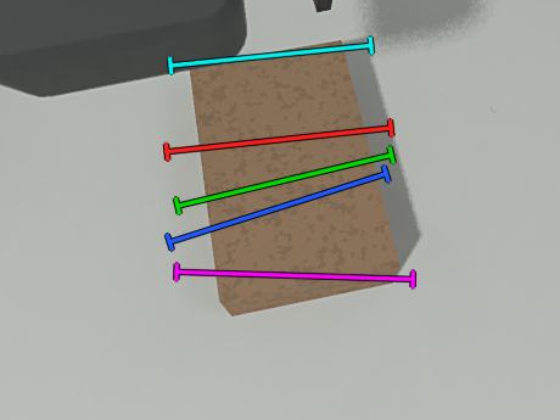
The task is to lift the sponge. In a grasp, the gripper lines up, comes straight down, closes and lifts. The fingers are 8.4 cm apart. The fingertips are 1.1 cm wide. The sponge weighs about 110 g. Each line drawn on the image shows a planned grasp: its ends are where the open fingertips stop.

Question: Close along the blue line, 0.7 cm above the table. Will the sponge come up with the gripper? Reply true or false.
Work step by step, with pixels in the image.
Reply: Open fingertips: (169, 242) and (386, 173)
Way in: clear.
The fingers overlap it by 1.9 cm from their tips.
Width at the pads: 6.0 cm
Once gripped, the pads press on it about 5° from head-on.
Weight: about 110 g
Center of mass: (288, 172), 1.0 cm horizontally from the middle of where it's gripped
The pads can hold that.
Answer: true
